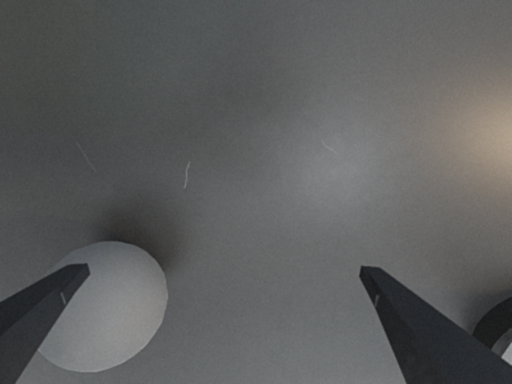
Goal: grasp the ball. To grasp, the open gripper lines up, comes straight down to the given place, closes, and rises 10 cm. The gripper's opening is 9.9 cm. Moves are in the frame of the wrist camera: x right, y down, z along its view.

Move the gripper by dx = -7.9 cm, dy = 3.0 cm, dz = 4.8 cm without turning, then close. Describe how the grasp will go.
It's held firmly, and lifts cleanly.
